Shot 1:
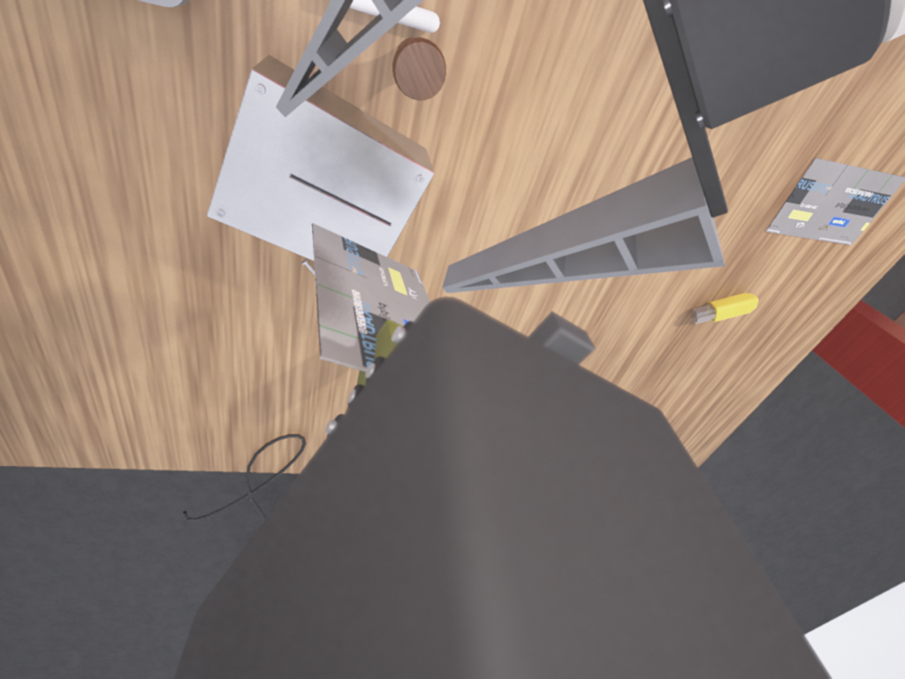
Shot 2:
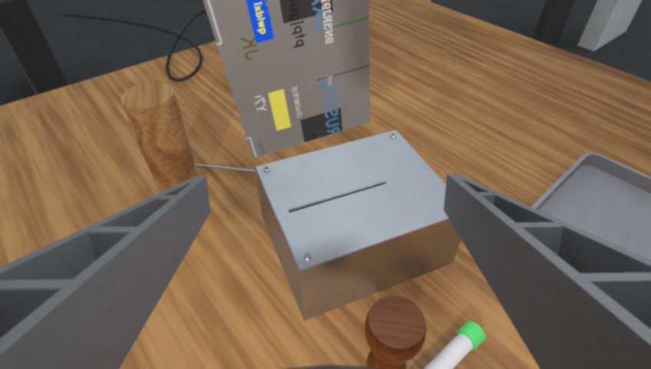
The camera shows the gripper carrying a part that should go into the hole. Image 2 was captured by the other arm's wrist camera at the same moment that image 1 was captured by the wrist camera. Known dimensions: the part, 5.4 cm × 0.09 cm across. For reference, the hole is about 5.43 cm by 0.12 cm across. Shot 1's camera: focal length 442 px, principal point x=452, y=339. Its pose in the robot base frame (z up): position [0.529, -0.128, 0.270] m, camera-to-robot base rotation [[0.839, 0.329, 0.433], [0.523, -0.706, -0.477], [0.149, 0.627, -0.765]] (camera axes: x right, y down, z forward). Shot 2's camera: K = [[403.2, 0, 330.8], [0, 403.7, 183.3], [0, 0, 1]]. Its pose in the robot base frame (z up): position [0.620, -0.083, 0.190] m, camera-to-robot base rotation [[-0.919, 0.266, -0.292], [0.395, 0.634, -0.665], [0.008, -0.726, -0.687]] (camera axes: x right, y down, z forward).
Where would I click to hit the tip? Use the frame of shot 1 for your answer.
x=368, y=249
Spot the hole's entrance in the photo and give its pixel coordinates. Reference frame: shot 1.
x=343, y=201
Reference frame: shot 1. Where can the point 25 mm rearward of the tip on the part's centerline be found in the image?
x=375, y=278
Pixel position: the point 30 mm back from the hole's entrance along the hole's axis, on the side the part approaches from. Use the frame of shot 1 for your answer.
x=340, y=226
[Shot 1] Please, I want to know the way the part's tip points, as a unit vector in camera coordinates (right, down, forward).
[-0.26, -0.64, 0.73]
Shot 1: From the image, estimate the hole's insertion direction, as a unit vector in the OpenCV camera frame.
[-0.15, -0.63, 0.76]
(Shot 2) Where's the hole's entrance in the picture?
x=339, y=195
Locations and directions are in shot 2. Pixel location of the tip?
x=312, y=139
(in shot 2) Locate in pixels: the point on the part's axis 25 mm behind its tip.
x=305, y=91
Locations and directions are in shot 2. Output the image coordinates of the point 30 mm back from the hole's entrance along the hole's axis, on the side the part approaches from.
x=341, y=149
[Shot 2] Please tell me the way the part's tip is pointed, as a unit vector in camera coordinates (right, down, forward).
[0.08, 0.67, 0.74]
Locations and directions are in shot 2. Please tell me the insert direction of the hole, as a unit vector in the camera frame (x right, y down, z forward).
[-0.01, 0.73, 0.69]
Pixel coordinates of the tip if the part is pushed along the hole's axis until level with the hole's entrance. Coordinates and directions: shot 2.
x=314, y=203
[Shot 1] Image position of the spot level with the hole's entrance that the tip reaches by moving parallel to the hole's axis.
x=368, y=213
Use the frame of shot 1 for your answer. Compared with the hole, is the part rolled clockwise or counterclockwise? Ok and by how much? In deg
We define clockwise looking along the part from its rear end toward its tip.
Clockwise, 3 deg
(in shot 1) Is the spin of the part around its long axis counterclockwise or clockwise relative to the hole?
Clockwise
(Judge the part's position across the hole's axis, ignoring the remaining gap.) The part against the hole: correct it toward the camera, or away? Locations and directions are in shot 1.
toward the camera
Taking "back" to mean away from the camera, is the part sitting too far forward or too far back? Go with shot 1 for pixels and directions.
too far back
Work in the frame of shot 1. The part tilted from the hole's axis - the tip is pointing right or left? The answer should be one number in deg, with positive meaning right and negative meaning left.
-7
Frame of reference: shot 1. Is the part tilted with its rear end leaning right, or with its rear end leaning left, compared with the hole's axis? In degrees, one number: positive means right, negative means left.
7
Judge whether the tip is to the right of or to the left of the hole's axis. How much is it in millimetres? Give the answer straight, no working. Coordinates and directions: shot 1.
Right, 12.9 mm
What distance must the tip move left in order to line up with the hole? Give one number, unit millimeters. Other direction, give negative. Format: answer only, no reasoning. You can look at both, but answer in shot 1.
12.9
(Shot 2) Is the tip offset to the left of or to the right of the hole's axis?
Left
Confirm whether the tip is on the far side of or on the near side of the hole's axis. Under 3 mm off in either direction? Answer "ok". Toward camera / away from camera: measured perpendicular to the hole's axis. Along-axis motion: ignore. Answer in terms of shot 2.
Near side
